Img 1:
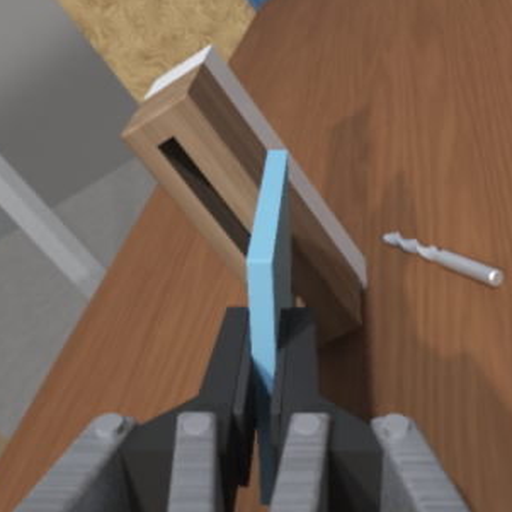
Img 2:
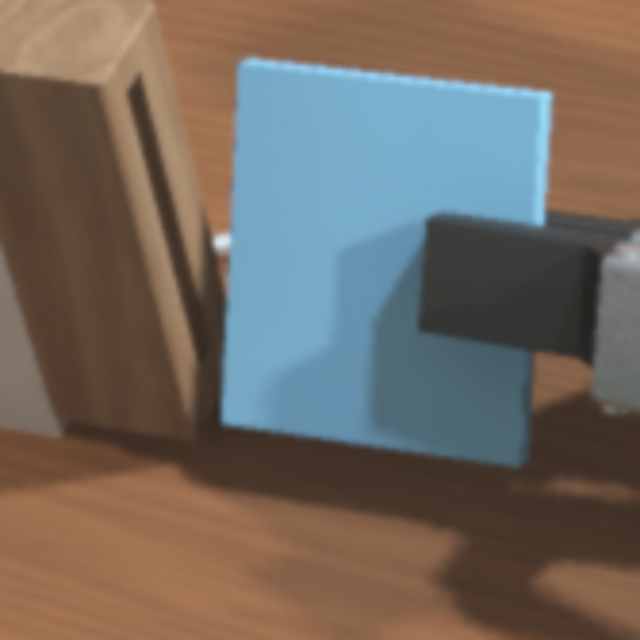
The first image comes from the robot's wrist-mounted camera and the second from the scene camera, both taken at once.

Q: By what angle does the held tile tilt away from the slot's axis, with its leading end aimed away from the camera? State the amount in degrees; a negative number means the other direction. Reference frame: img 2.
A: 0
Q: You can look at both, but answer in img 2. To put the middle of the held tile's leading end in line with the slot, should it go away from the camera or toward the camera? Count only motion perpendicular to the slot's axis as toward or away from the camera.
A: Toward
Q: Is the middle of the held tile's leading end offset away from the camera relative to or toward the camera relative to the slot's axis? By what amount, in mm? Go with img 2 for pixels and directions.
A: Away, 12.6 mm
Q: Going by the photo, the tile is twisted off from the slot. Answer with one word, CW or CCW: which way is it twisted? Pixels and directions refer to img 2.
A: CW
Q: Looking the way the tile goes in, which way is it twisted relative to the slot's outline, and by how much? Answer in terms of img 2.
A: Clockwise, 33°
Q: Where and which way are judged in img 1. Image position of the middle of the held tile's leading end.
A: [281, 260]
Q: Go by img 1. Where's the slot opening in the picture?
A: [238, 234]
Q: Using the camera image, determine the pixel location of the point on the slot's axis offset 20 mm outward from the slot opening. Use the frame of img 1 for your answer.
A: [230, 273]
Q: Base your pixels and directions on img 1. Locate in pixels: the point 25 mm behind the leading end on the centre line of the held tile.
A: [275, 313]
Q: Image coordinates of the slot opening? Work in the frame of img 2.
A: [170, 225]
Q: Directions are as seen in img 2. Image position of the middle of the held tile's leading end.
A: [235, 241]
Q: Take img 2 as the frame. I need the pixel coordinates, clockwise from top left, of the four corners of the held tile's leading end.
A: [237, 62], [249, 59], [232, 416], [220, 422]
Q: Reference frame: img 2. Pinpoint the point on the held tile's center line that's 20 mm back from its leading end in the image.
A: [342, 255]
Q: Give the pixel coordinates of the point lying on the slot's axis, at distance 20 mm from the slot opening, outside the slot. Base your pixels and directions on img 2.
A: [279, 241]
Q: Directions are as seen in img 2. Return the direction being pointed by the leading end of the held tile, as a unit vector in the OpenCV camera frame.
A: [-0.96, -0.10, 0.25]
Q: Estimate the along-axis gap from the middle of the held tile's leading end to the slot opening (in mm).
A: 6.7 mm
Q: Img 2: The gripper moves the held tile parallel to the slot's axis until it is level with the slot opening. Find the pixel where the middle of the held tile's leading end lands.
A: [199, 236]
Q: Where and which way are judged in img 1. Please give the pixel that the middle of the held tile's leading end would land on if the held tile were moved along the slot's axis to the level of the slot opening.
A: [283, 247]
